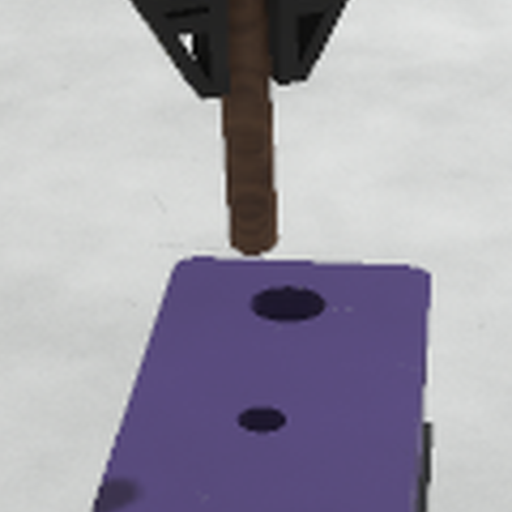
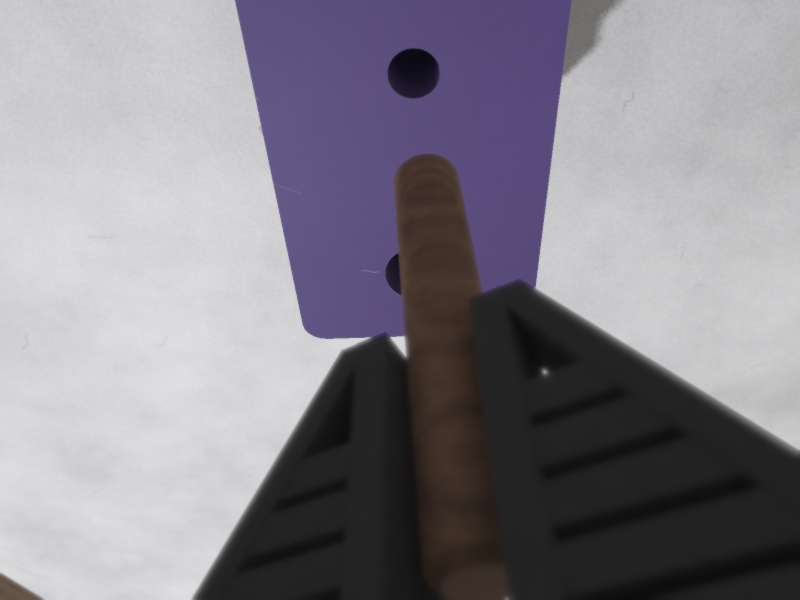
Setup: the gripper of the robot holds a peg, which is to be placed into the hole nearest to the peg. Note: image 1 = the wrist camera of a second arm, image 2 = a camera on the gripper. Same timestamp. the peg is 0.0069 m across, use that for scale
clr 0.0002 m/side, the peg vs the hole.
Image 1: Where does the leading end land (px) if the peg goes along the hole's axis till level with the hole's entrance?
(253, 426)
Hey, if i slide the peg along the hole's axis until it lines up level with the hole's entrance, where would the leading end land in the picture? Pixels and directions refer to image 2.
(419, 58)
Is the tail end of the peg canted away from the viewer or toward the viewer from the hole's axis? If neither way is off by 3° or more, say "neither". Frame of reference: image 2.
neither
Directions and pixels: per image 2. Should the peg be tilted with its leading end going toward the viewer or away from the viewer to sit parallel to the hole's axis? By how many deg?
toward, 1°
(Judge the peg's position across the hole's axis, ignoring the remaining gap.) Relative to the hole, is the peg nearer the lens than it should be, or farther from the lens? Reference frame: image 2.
Nearer
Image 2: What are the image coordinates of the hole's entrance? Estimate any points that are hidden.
(413, 74)
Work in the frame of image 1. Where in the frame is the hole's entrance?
(261, 419)
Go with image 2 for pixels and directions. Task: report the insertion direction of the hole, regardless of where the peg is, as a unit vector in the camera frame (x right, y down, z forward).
[0.00, -0.69, 0.72]
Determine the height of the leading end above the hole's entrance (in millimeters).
29.3 mm
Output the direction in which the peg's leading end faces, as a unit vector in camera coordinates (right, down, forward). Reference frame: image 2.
[-0.05, -0.67, 0.74]
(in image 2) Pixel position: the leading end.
(425, 177)
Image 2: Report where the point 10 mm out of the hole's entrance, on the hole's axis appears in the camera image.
(414, 108)
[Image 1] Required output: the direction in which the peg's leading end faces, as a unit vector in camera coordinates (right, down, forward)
[0.11, 0.84, 0.54]
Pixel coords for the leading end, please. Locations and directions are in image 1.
(254, 247)
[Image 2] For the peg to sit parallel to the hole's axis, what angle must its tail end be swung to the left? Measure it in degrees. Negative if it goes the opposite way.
3
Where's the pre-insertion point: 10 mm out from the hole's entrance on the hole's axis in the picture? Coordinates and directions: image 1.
(261, 361)
